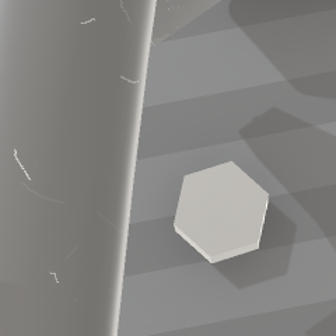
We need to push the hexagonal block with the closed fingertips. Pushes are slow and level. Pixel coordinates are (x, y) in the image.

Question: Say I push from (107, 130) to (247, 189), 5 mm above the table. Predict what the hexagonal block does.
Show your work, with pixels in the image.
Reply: In the image, it goes mostly right.
The center of mass is at (221, 212).
The push's line passes above the center of mass.
Pushing right, above the center of mass, turns it clockwise.
Answer: It slides, and turns clockwise by about 35° (seen from above).
